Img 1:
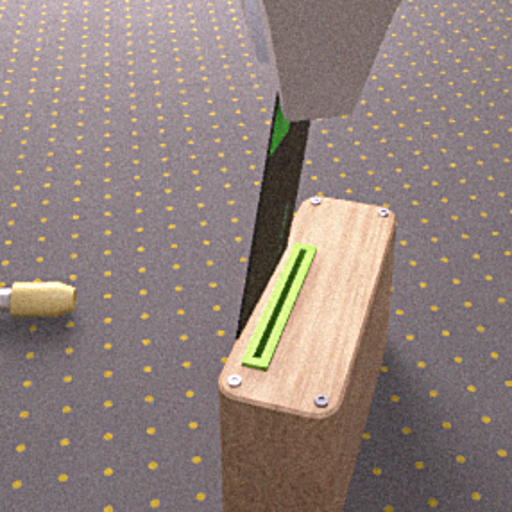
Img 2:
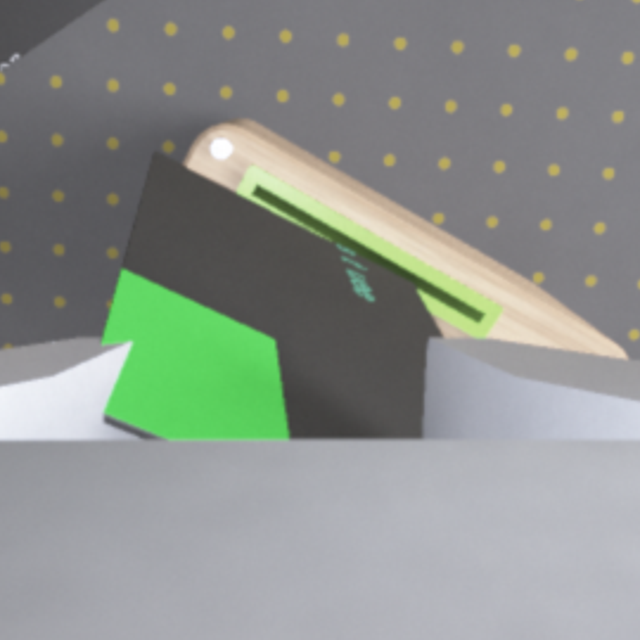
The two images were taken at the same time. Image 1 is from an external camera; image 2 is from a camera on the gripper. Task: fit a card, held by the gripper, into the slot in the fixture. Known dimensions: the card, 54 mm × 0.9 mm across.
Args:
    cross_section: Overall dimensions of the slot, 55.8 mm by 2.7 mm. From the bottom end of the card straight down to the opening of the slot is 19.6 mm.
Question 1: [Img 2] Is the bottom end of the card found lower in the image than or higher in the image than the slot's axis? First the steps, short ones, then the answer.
Tip at [289, 221], slot at [370, 255]
Gap along the axis ≈ 19.6 mm
Pushed straight in, it lands at [289, 208]
Its miss has a component of 47.5 px toward the top of the picture
Scale that way ≈ 4.81 px/mm
Offset = 47.5 / 4.81 = 9.9 mm
Answer: Higher
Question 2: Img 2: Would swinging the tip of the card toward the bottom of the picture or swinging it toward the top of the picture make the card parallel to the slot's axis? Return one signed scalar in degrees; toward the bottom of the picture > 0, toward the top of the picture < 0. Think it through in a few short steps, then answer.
Tip at [289, 221]
50 mm back along its center line: [321, 344]
If it were straight, that would be at [292, 280]
The difference has a component of 66.3 px toward the bottom of the picture
At about 7.71 px/mm, that's 66.3 / 7.71 = 8.6 mm
Its tail end leans asin(8.6 / 50) = 10° that way, so its tip points toward the top of the picture
Answer: 10
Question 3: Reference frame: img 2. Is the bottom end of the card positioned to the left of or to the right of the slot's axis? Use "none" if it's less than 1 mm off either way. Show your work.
Tip at [289, 221], slot at [370, 255]
Gap along the axis ≈ 19.6 mm
Pushed straight in, it lands at [289, 208]
Its miss has a component of 82.3 px left
Scale that way ≈ 4.83 px/mm
Offset = 82.3 / 4.83 = 17.0 mm
Answer: Left
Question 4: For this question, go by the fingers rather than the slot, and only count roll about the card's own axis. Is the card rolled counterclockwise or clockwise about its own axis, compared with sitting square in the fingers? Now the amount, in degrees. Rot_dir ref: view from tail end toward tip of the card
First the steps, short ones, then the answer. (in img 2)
Across its tip, its midline runs from [161, 156] to [406, 281]
Square in the fingers, that would run from [147, 225] to [428, 218]
So it's rolled about 29° clockwise
Answer: Clockwise, 29°
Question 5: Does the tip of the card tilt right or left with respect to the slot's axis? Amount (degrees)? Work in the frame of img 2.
Left, 4°
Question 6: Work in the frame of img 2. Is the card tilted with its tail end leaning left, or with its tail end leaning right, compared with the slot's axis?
Right
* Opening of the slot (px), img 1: [282, 299]
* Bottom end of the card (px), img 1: [263, 290]
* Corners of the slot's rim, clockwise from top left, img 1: [300, 248], [307, 249], [260, 358], [252, 357]
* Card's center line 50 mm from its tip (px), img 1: [290, 141]
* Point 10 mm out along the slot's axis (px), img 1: [282, 275]
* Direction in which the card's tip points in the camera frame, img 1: [-0.16, 0.92, 0.35]
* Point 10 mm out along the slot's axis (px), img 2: [375, 264]
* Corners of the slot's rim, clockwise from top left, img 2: [256, 183], [486, 313], [479, 324], [250, 194]
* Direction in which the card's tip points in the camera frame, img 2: [-0.08, -0.43, 0.90]
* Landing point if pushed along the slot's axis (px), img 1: [263, 339]
